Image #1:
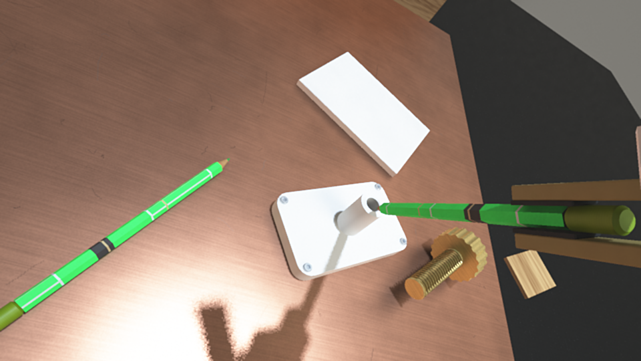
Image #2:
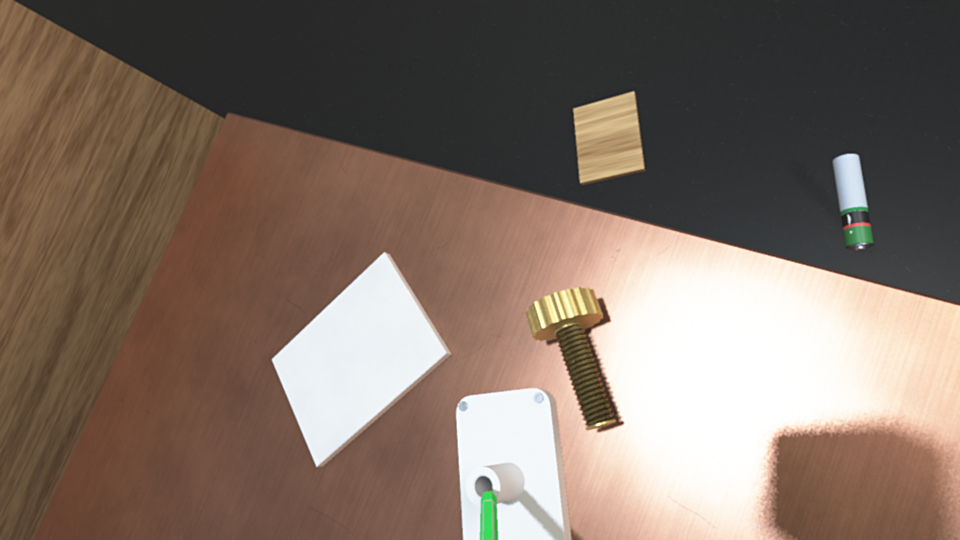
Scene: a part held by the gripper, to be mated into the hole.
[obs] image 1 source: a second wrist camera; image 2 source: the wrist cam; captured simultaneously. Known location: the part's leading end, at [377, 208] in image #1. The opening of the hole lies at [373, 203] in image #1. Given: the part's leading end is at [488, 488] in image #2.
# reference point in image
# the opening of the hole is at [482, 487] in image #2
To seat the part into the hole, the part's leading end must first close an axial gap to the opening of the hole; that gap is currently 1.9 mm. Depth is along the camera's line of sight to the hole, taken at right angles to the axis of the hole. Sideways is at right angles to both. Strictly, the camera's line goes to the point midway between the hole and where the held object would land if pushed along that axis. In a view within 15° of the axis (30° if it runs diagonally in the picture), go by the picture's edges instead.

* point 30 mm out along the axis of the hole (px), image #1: [403, 180]
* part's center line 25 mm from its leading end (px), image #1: [396, 209]
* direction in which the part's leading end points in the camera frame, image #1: [-0.28, 0.06, 0.96]
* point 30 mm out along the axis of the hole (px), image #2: [451, 494]
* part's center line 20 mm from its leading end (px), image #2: [488, 508]
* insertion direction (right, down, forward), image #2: [0.44, 0.25, 0.86]
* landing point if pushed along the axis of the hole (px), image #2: [490, 488]
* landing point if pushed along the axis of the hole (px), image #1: [375, 209]
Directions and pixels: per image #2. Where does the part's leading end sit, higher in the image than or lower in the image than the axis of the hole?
lower
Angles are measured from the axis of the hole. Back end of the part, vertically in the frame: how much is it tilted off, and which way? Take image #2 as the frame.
22°, down
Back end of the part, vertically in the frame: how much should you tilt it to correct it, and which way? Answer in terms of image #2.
22°, up
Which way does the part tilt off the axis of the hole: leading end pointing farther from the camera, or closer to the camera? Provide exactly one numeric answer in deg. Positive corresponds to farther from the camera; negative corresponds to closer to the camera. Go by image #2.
22
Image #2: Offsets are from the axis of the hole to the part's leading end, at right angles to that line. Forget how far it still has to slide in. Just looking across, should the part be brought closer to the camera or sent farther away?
farther away
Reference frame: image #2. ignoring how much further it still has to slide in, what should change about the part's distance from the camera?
make it farther
